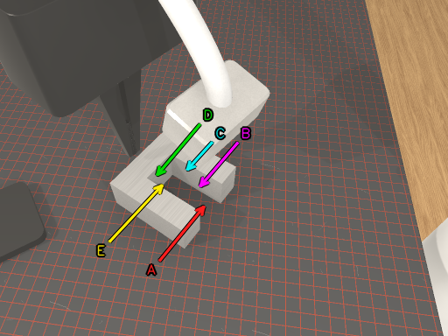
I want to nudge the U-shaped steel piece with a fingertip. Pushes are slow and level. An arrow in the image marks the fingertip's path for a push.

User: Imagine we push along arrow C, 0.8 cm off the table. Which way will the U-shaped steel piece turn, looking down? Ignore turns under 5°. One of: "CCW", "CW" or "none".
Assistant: none
